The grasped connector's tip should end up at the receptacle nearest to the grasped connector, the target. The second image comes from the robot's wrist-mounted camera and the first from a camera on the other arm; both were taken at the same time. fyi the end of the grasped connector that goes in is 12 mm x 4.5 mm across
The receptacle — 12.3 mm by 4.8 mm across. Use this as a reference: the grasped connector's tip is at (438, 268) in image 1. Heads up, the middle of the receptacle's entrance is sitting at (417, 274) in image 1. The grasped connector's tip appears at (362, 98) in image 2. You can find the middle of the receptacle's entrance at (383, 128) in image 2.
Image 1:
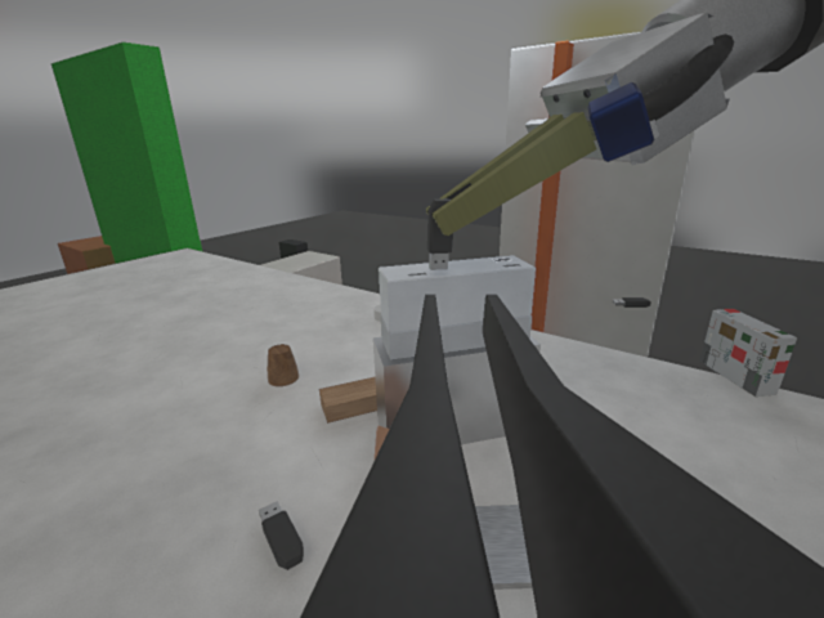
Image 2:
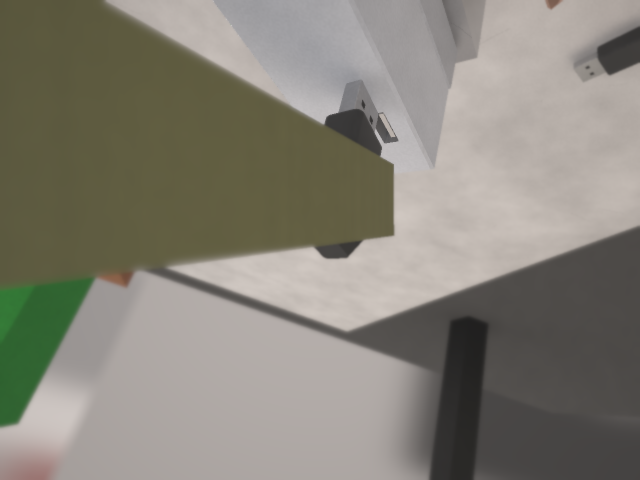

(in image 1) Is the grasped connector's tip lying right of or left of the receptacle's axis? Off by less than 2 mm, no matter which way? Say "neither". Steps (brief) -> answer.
Tip at (438, 268), receptacle at (417, 274)
Gap along the axis ≈ 2.6 mm
Pushed straight in, it lands at (438, 272)
Its miss has a component of 20.9 px right
Scale that way ≈ 1.52 px/mm
Offset = 20.9 / 1.52 = 13.7 mm
Answer: Right
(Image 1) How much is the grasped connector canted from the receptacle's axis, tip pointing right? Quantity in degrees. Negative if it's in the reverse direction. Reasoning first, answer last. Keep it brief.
Tip at (438, 268)
30 mm back along its center line: (440, 223)
If it were straight, that would be at (438, 223)
The difference has a component of 2.1 px right
At about 1.59 px/mm, that's 2.1 / 1.59 = 1.3 mm
Its tail end leans asin(1.3 / 30) = 2° that way, so its tip points left
Answer: -2
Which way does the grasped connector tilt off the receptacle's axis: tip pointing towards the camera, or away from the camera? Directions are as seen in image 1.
Away
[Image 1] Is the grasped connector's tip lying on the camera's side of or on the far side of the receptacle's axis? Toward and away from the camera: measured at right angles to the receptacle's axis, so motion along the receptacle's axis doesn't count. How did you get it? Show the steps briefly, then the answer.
Image 1: tip at (438, 268), receptacle at (417, 274)
Image 2: tip at (362, 98), receptacle at (383, 128)
Let g be the gap along the axis, d the offset away from image 1's camera, and s the offset to the right in image 1
s ≈ 13.8 mm
In image 1 it looks 3.4 mm out along the axis: 0.95 g + 0.3 d - 0.01 s = 3.4
In image 2 it looks -7.2 mm across the axis (right is positive): -0.96 d - 0.29 s = -7.2
Solving: g = 2.7 mm, d = 3.3 mm
Answer: Far side
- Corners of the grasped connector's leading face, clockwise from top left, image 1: (428, 268), (446, 267), (448, 269), (430, 270)
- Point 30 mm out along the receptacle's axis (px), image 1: (416, 228)
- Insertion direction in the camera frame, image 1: [0.02, 0.93, 0.38]
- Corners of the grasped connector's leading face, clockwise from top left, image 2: (345, 83), (361, 78), (379, 113), (363, 117)
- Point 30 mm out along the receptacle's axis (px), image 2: (361, 216)
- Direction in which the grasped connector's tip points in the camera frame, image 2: [0.21, -0.86, 0.47]
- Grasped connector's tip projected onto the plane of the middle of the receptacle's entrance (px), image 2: (364, 91)
